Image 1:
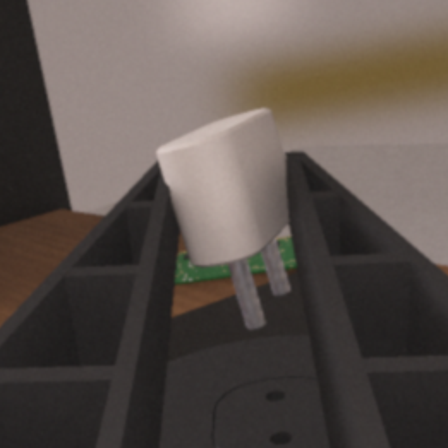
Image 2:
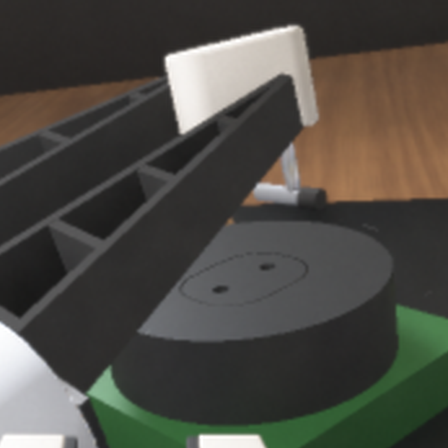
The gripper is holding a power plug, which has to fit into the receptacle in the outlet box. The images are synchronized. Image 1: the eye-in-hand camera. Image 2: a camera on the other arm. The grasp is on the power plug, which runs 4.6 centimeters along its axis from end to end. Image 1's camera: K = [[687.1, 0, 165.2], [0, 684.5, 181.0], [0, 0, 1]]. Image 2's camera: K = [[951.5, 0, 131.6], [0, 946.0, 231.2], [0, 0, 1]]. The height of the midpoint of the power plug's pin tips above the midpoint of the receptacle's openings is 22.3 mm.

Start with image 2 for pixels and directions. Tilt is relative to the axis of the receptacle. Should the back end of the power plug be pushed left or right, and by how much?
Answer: Right, 4°

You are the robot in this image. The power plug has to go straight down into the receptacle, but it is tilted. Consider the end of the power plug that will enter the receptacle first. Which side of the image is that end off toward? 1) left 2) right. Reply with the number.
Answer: 2

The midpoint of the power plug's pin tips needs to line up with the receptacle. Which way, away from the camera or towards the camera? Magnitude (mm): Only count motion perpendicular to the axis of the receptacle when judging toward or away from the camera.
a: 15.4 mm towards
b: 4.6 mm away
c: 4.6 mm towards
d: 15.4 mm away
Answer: c

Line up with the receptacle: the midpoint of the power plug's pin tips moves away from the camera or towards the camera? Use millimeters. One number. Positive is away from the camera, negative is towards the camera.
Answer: -4.6

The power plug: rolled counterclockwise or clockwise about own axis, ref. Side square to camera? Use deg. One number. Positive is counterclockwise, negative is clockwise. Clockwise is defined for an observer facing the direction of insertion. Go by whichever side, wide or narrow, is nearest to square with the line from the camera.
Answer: 20

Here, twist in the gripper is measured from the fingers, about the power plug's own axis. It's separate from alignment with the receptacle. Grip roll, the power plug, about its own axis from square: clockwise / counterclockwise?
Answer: Clockwise

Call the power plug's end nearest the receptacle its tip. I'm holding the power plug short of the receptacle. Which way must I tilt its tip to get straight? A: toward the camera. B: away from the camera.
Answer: B

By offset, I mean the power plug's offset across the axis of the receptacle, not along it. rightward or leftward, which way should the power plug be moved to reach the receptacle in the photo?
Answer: leftward

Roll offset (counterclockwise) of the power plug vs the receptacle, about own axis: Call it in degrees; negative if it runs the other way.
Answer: -23
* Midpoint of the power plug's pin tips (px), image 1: (270, 309)
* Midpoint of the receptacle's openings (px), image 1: (278, 415)
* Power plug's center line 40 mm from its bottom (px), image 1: (222, 149)
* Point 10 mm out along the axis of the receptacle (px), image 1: (271, 375)
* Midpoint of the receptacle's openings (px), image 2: (244, 277)
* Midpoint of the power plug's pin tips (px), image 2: (263, 197)
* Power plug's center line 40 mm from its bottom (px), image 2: (237, 61)
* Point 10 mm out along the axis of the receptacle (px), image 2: (240, 246)
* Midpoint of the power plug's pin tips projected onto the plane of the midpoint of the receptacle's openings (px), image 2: (272, 268)
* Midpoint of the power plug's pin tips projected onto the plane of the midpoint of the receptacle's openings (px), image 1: (284, 395)
